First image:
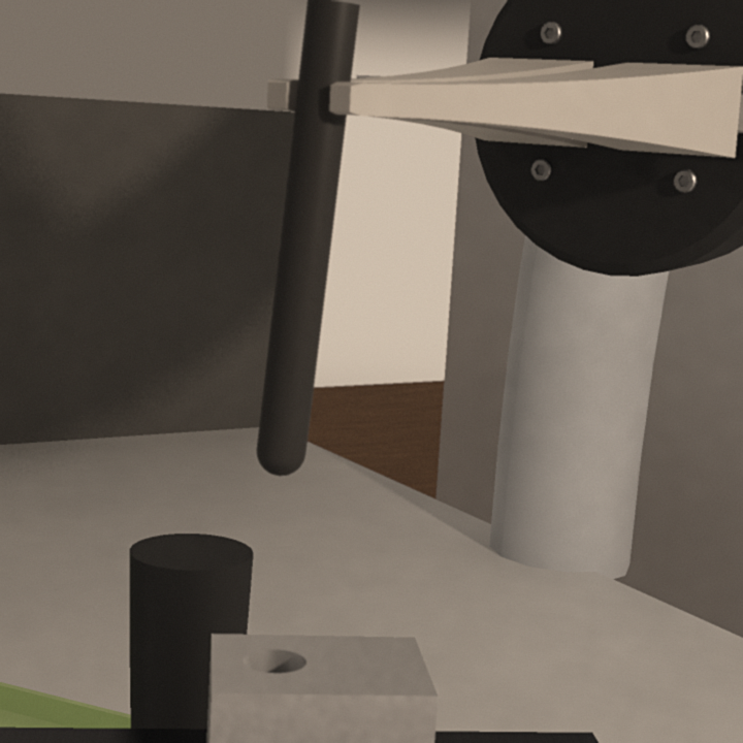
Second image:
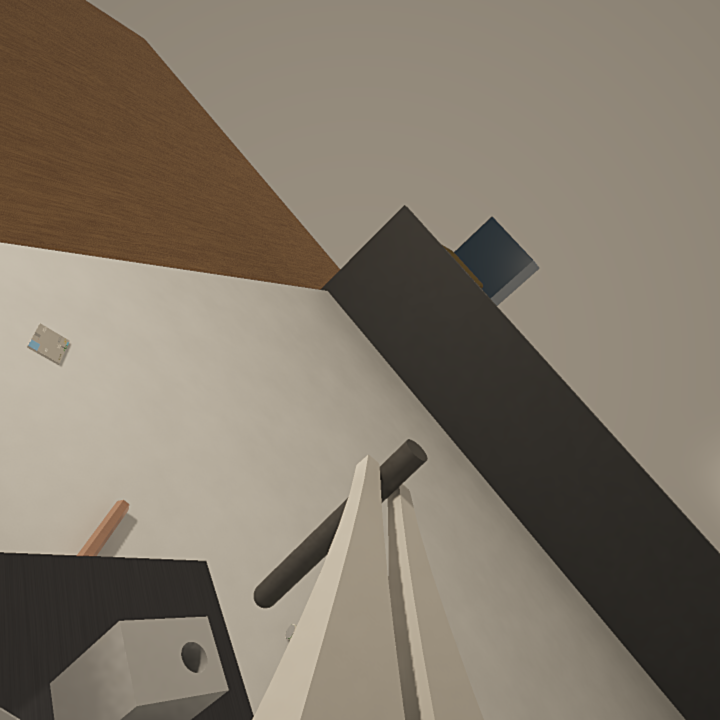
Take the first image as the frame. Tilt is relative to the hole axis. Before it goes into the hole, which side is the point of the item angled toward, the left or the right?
It's angled toward the left.
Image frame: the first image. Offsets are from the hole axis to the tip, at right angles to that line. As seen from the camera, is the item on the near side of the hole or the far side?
near
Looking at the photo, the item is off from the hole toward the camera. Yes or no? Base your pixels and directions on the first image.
Yes
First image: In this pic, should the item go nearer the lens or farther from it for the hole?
Farther
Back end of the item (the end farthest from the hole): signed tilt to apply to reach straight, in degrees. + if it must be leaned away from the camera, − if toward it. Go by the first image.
2°
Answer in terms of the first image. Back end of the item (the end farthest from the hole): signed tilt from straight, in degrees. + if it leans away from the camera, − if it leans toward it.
-2°
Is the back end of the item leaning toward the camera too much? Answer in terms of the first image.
Yes
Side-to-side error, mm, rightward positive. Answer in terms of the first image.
-0.9 mm
